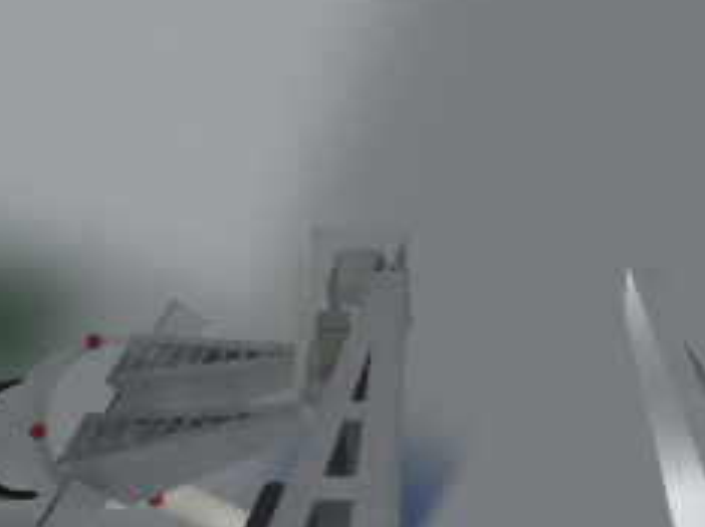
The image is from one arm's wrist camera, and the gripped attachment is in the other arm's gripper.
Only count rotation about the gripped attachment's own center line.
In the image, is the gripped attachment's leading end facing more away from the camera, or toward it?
toward
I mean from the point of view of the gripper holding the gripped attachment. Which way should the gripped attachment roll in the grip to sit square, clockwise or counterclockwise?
counterclockwise
